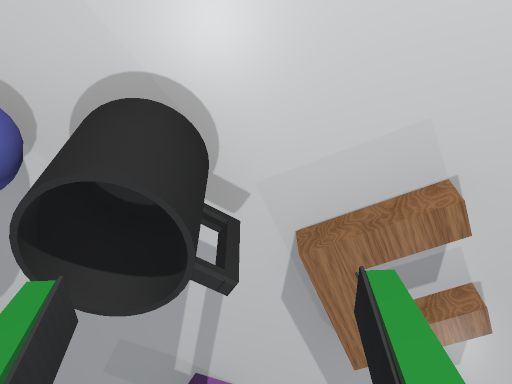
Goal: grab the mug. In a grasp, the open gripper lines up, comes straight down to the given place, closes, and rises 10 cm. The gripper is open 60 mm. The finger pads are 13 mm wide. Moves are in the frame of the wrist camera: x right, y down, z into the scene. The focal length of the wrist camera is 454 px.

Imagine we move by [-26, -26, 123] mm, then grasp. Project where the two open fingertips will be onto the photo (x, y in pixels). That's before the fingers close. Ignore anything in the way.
[120, 185] and [245, 181]

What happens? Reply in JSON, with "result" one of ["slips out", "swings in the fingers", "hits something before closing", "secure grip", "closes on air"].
{"result": "secure grip"}
